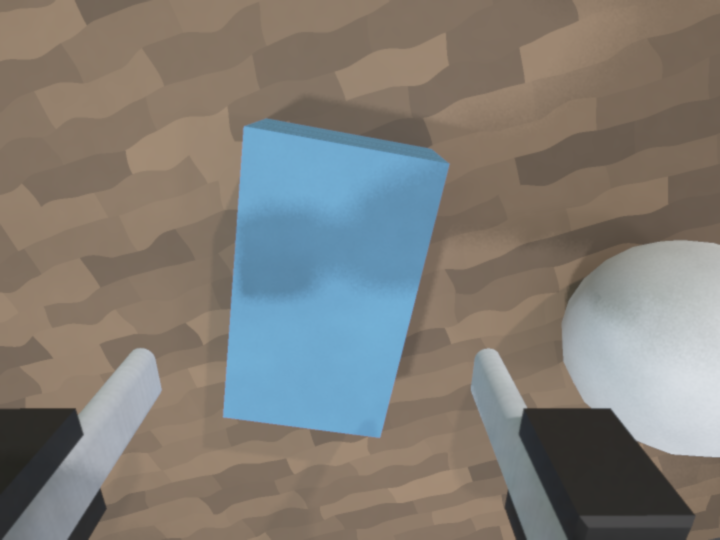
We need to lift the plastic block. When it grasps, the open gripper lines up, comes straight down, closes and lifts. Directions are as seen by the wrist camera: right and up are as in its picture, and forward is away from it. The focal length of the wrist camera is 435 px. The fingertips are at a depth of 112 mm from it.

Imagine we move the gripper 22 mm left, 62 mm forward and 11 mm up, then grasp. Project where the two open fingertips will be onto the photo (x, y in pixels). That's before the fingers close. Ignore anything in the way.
(175, 307) and (375, 307)

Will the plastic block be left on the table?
Yes

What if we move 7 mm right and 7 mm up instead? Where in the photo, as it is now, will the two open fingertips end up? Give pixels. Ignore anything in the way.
(186, 344) and (497, 344)

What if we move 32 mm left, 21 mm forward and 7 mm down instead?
(88, 376) and (350, 376)

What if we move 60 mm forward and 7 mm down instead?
(230, 353) and (432, 354)

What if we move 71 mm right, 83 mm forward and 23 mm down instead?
(404, 378) and (582, 378)

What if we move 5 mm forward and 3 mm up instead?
(168, 356) and (466, 356)

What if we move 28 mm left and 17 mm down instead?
(49, 438) and (361, 438)
